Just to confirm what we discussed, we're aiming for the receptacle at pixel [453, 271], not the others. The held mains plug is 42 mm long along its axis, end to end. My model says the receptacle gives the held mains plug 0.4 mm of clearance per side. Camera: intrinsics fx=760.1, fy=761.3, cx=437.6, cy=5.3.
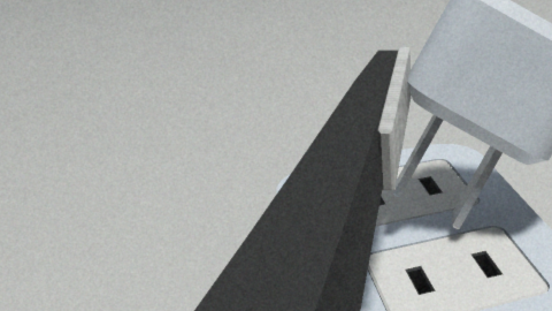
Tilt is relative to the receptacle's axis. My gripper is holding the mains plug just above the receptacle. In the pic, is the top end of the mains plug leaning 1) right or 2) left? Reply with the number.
1
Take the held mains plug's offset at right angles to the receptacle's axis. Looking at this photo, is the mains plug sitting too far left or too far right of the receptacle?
It's sitting too far left.
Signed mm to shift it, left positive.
-4.9 mm
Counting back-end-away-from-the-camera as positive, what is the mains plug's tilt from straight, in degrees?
12.8 degrees
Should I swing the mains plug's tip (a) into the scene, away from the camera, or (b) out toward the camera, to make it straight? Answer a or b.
a
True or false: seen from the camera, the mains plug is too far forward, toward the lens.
False
